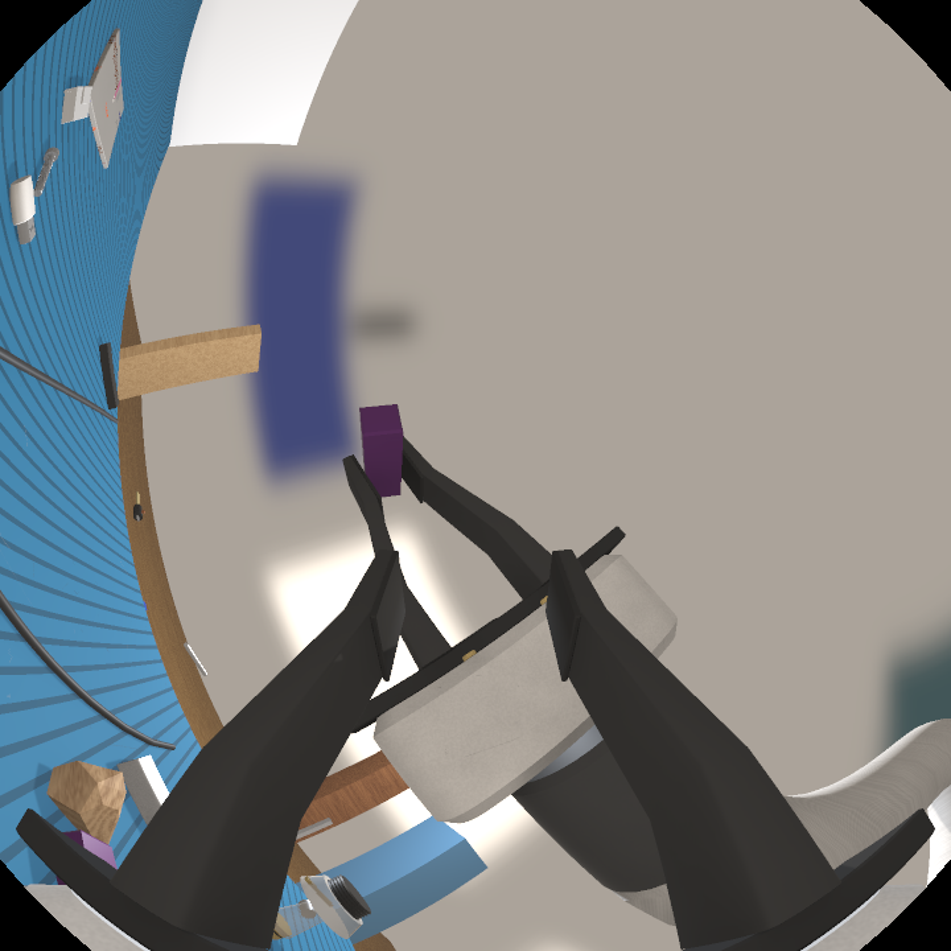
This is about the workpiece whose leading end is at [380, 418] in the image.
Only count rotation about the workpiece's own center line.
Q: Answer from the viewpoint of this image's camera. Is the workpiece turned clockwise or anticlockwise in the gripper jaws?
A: Clockwise
